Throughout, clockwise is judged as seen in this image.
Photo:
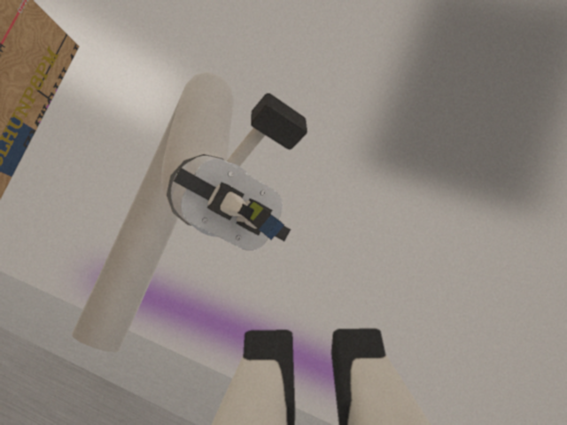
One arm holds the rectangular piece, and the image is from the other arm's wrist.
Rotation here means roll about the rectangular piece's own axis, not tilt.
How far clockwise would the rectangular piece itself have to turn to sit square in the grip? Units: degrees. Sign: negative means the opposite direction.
-11
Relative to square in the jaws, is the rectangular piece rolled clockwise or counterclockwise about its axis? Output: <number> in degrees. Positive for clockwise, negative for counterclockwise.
11
